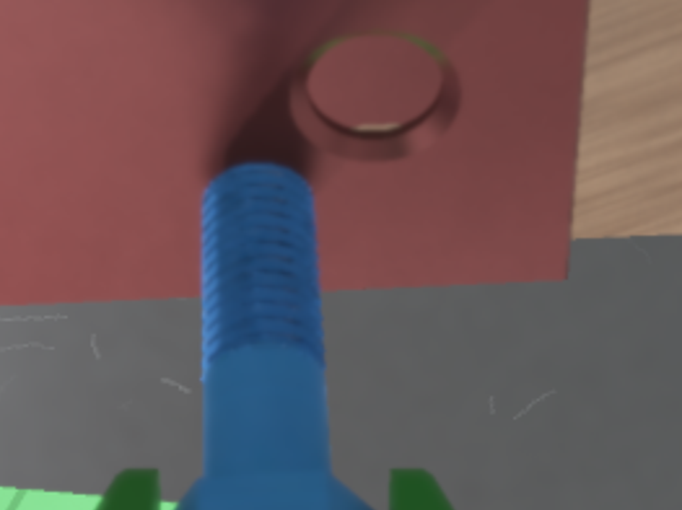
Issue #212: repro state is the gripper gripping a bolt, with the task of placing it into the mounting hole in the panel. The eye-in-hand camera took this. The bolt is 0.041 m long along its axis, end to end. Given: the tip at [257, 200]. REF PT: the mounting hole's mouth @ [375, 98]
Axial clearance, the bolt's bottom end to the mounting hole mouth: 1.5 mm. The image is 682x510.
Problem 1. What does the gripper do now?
Tilt the bolt's tail end 2° left and 3° toward the camera, pivoting on its tip. Move the bolt 10 mm right and 10 mm toward the camera. Then push it straight in.

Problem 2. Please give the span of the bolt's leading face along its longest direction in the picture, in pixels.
110

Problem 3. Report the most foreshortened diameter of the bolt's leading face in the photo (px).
75

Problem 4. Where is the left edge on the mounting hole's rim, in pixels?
[306, 100]

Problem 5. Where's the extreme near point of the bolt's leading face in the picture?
[255, 161]

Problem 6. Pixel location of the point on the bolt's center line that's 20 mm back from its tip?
[264, 384]

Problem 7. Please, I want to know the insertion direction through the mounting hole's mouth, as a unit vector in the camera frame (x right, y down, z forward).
[0.00, -0.72, 0.69]

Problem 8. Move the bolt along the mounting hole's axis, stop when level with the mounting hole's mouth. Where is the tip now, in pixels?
[258, 188]

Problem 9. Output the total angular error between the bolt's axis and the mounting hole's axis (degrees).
4

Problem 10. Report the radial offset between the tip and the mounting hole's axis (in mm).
14
